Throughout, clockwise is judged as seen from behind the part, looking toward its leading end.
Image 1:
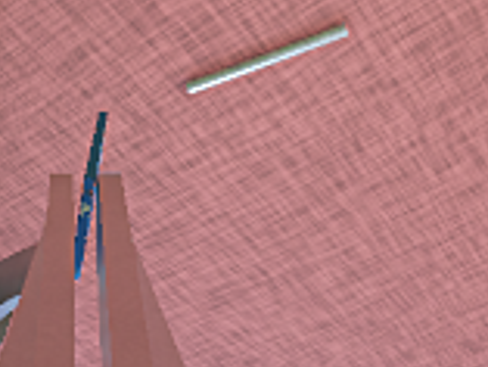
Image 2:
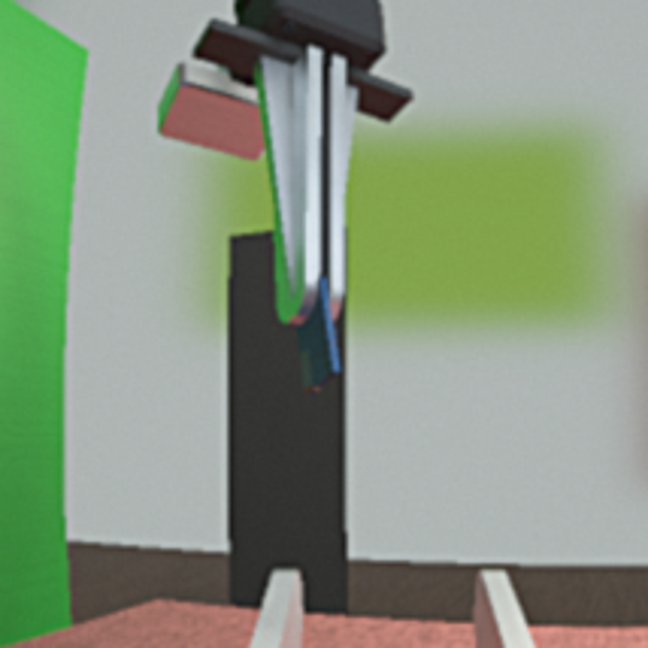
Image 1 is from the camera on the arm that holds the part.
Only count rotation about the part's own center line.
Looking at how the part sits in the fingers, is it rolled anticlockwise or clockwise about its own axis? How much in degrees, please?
Clockwise, 7°
